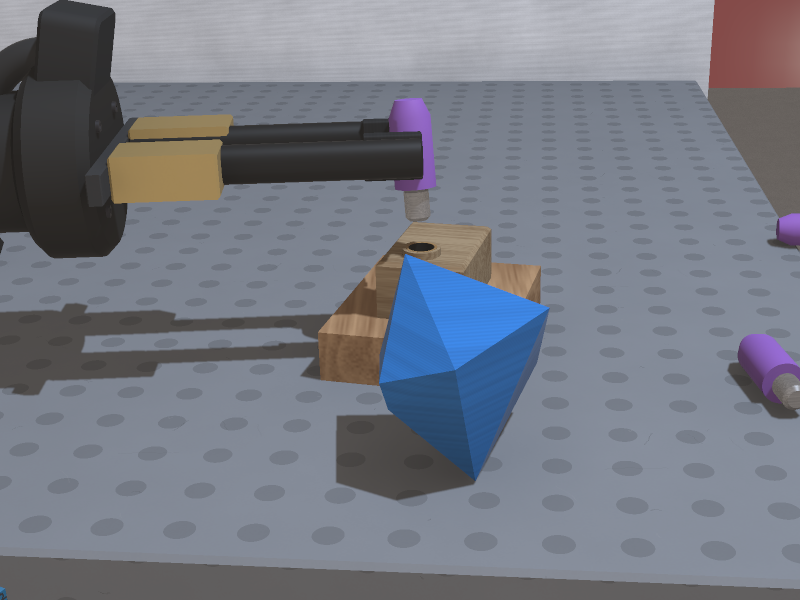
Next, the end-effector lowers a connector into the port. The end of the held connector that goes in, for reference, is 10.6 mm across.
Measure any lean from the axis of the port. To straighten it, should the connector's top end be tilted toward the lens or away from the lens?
Toward the lens, 8 degrees.

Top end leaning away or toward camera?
away

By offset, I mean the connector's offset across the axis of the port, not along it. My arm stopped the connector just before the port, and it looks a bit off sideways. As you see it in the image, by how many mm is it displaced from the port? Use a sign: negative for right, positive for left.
+1.0 mm

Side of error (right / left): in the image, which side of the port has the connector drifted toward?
Left

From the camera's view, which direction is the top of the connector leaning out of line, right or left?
Left

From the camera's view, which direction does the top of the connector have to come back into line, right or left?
Right
